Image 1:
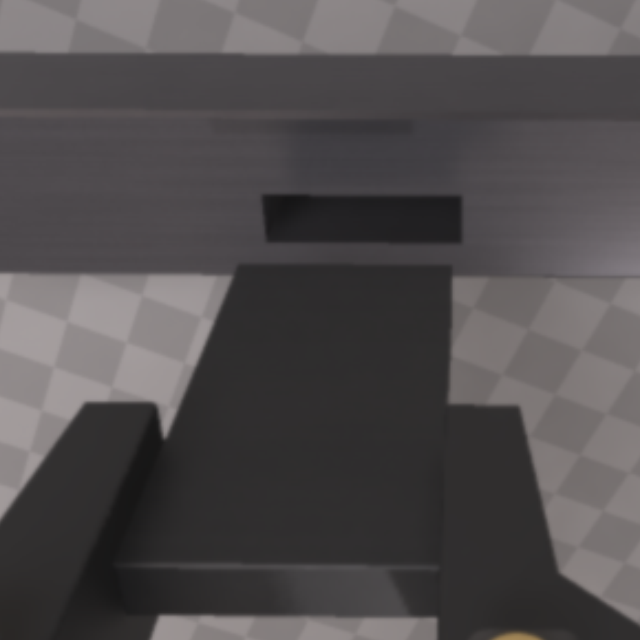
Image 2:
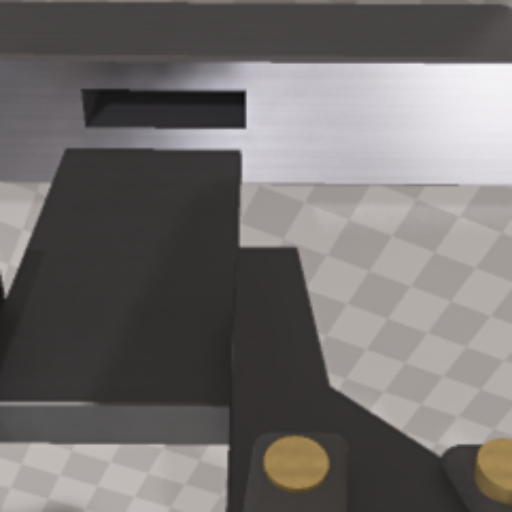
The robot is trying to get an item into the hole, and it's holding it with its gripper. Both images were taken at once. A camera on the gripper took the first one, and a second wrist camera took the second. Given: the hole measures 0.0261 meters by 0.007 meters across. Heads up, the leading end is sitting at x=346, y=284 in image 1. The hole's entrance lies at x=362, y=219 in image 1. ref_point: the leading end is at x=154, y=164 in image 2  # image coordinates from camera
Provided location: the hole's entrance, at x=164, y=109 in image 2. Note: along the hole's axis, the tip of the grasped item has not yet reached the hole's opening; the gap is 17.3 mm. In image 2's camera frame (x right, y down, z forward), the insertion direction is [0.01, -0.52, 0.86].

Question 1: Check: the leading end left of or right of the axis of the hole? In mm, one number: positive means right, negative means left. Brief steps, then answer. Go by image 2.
Leading end at x=154, y=164, hole at x=164, y=109
Gap along the axis ≈ 17.3 mm
Pushed straight in, it lands at x=166, y=109
Its miss has a component of 1.6 px right
Scale that way ≈ 6.3 px/mm
Offset = 1.6 / 6.3 = 0.3 mm
Final answer: +0.3
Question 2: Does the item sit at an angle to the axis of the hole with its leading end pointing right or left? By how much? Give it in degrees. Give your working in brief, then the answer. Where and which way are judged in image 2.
Leading end at x=154, y=164
30 mm back along its center line: x=126, y=302
If it were straight, that would be at x=126, y=302
The difference has a component of 0.3 px right
At about 9.0 px/mm, that's 0.3 / 9.0 = 0.0 mm
Its tail end leans asin(0.0 / 30) = 0° that way
Final answer: 0 deg
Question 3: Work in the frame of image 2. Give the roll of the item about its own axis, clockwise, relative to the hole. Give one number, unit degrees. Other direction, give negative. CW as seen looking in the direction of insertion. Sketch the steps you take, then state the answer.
Across its leading end, its midline runs from x=68, y=164 to x=241, y=165
Matched to the hole, that would run from x=68, y=164 to x=241, y=165
So it's rolled about 0°
Final answer: 0
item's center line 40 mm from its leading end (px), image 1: x=295, y=522
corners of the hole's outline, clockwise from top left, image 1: x=260, y=194, x=462, y=195, x=462, y=243, x=266, y=242
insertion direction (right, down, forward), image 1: [0.01, -0.52, 0.86]
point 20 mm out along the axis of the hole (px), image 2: x=150, y=174
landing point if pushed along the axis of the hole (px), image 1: x=360, y=219
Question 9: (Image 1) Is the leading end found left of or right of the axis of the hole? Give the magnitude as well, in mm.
left, 0.3 mm
